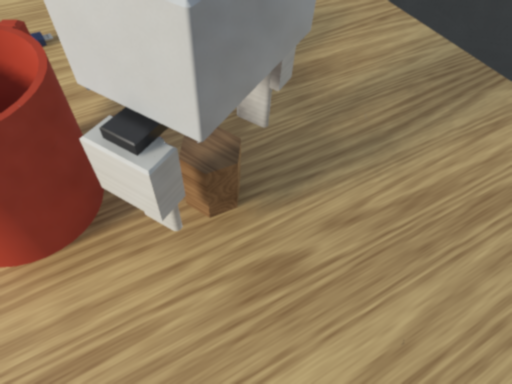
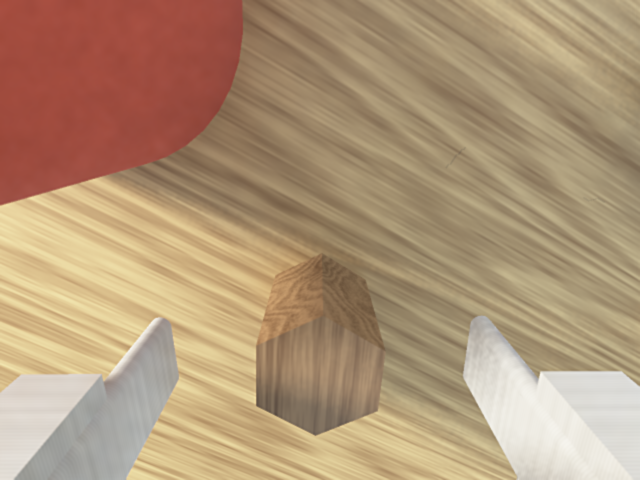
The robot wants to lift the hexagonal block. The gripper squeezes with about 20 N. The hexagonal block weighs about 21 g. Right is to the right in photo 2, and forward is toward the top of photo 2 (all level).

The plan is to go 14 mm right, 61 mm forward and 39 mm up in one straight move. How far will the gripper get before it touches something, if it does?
About 41 mm
